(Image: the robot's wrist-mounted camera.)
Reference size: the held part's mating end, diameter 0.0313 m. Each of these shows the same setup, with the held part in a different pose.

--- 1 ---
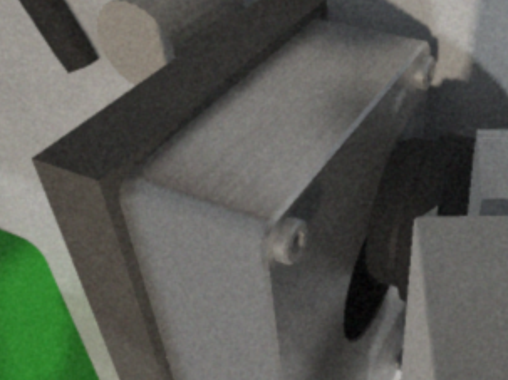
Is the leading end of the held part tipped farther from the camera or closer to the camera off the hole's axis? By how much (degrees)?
closer, 1°

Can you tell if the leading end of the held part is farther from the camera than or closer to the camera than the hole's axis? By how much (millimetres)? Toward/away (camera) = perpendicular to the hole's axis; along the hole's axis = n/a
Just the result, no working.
closer, 5.9 mm

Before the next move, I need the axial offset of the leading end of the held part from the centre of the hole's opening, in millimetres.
1.0 mm

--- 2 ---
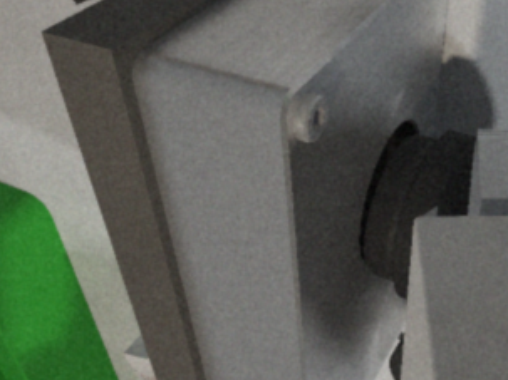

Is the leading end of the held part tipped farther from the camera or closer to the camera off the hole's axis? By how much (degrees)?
0°

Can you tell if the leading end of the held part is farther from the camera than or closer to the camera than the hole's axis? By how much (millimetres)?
closer, 0.7 mm

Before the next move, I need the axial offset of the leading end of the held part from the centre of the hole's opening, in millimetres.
1.4 mm

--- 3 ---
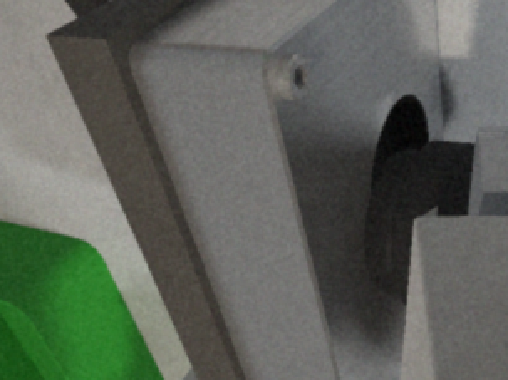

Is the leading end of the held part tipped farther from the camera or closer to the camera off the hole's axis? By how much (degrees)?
farther, 1°

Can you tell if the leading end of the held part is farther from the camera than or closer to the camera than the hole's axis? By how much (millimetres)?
closer, 1.7 mm

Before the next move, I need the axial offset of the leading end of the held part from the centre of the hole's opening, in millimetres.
0.7 mm

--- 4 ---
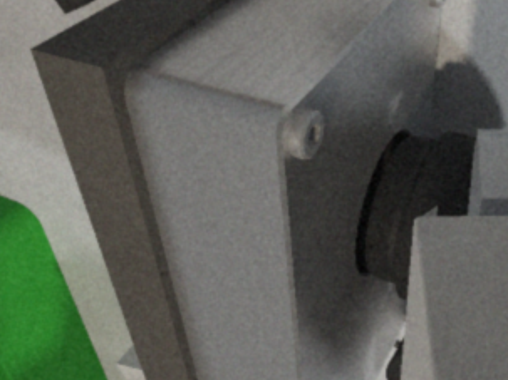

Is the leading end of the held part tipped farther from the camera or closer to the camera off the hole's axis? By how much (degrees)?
0°

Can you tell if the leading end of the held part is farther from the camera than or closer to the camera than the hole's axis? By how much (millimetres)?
0.0 mm

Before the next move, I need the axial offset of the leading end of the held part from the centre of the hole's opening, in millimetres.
1.5 mm
